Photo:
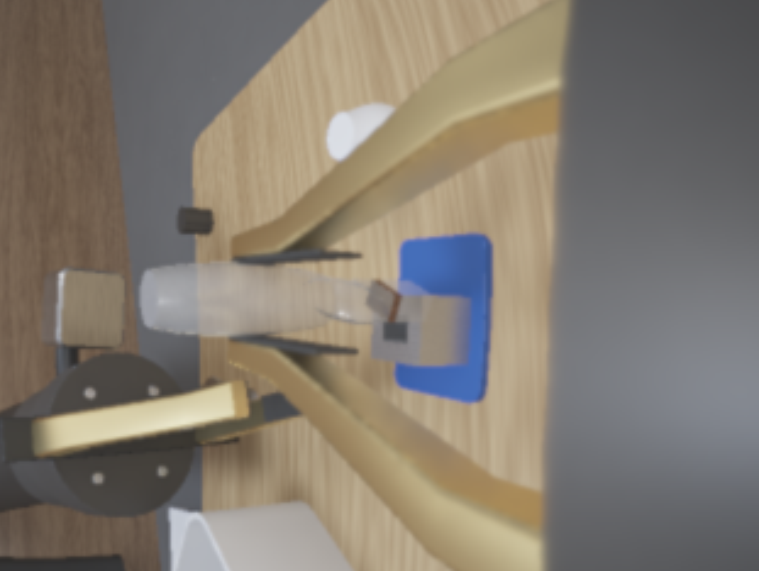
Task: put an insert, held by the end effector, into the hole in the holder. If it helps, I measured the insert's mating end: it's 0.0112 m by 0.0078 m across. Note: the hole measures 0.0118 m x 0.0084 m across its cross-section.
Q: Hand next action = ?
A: Roll the insert 22° counterclockwise, as seen from its tail end. Move the insert 8.2 mm toward the bottom of the picture and 11.2 mm to the far side. Then push it straight in.

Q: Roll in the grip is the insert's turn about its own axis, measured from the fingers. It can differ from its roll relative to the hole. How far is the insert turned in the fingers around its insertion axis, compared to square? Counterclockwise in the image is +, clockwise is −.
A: -22°

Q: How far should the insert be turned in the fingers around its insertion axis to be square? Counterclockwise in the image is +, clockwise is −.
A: 22°

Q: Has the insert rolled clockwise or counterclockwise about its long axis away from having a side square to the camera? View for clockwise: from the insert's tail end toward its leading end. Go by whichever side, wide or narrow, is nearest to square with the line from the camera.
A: clockwise
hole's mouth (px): (395, 328)
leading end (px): (418, 300)
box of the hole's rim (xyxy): [382, 313, 408, 344]
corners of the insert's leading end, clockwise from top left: (410, 281), (433, 296), (426, 320), (404, 304)
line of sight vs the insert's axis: 48°

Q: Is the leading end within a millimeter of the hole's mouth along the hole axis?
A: yes
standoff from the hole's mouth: 0.7 mm
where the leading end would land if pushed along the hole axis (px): (420, 300)
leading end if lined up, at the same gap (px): (393, 328)
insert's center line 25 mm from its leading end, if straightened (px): (349, 298)
